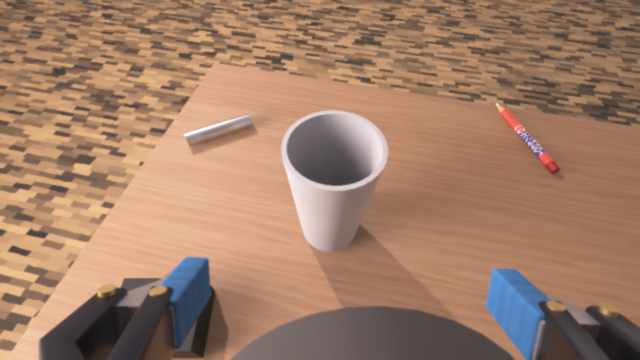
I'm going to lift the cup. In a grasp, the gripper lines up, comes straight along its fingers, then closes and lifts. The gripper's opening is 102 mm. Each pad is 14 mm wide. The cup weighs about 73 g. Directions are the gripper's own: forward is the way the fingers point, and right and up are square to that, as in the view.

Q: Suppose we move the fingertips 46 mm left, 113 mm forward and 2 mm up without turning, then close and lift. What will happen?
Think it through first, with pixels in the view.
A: Open fingertips: (200, 187) and (346, 192)
Their height above the table: 92 mm
Way in: a finger hits the cup at (349, 190).
Answer: A finger hits the cup on the way in.

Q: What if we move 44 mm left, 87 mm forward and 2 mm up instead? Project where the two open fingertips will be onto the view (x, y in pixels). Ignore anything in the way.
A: (186, 198) and (350, 204)

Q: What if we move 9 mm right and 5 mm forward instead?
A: (237, 272) and (506, 282)
